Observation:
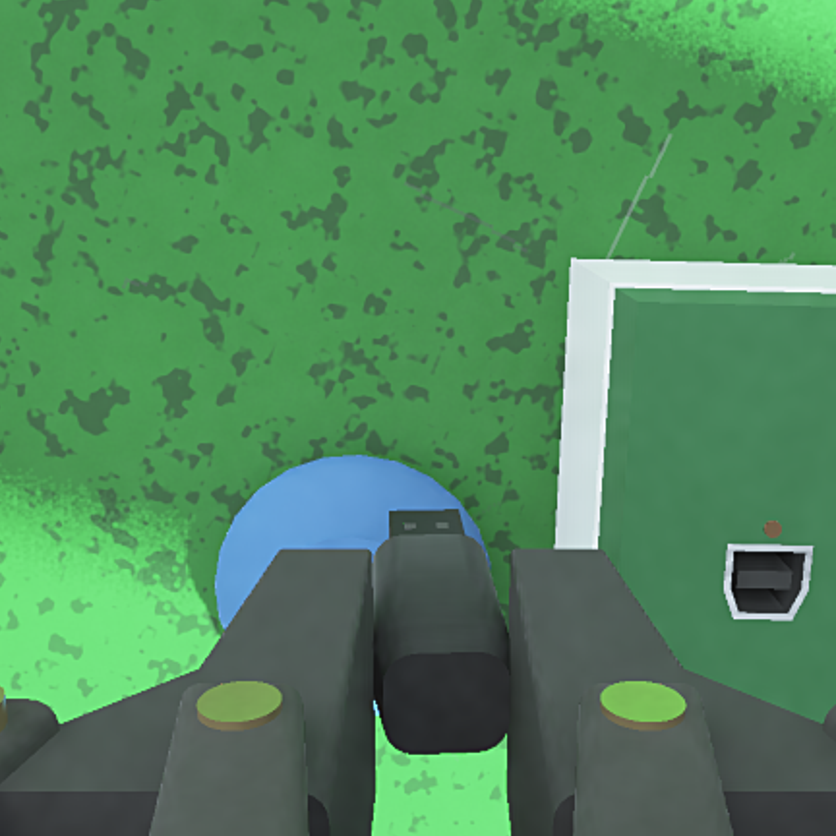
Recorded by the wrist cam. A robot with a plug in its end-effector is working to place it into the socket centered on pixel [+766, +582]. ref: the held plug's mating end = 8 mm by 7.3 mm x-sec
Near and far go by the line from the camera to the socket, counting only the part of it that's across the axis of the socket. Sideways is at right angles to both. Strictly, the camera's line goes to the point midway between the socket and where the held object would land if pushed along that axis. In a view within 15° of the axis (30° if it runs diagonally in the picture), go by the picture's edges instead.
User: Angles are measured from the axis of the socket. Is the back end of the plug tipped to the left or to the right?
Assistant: right

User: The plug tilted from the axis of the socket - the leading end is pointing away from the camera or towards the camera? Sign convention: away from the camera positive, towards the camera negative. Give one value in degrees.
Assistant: -1

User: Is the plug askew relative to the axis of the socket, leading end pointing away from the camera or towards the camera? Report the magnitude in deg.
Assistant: towards, 1°

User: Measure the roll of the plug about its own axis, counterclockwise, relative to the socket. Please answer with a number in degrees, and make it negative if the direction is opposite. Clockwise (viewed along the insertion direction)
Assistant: 2

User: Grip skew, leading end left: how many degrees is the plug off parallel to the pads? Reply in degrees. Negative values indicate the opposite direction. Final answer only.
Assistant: 4

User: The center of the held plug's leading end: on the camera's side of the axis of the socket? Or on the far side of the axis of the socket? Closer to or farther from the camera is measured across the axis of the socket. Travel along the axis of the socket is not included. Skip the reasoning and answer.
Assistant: camera's side
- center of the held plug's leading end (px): [423, 539]
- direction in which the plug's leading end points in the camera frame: [-0.06, -0.23, 0.97]
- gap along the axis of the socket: 0 mm
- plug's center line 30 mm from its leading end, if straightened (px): [424, 657]
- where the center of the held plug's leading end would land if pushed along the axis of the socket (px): [423, 538]
